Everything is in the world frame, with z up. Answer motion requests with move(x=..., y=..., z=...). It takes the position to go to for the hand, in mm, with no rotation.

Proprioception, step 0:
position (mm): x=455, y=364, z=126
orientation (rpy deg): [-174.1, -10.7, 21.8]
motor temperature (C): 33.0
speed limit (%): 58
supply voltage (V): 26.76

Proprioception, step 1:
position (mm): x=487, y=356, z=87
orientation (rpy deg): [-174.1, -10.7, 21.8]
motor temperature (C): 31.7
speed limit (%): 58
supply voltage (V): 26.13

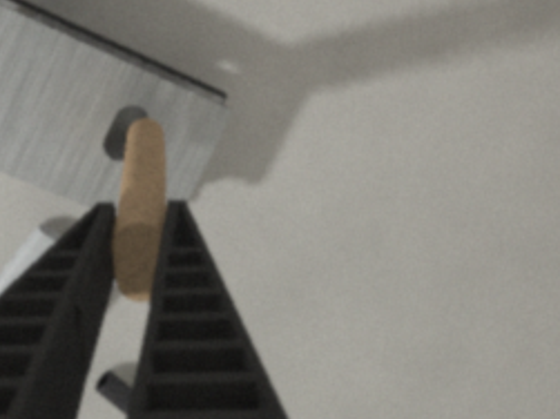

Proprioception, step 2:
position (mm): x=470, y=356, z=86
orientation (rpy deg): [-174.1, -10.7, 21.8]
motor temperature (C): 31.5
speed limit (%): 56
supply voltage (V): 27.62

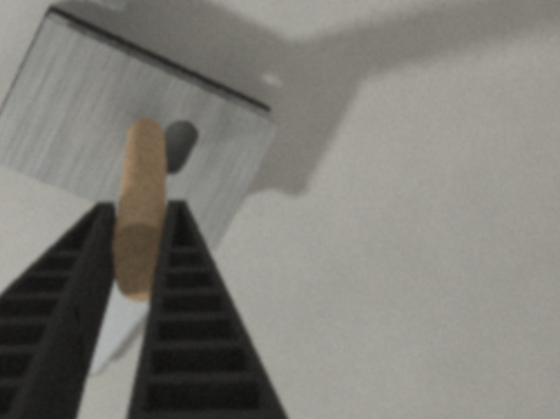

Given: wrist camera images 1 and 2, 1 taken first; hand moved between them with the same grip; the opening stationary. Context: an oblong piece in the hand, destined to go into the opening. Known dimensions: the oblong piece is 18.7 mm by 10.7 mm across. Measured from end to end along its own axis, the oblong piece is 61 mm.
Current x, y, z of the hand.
x=470, y=356, z=86

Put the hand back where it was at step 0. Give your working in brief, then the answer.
Now at x=470, y=356, z=86
Move by x=-15, y=8, z=40
x: 470 - 15 = 455
y: 356 + 8 = 364
z: 86 + 40 = 126
Final answer: move(x=455, y=364, z=126)
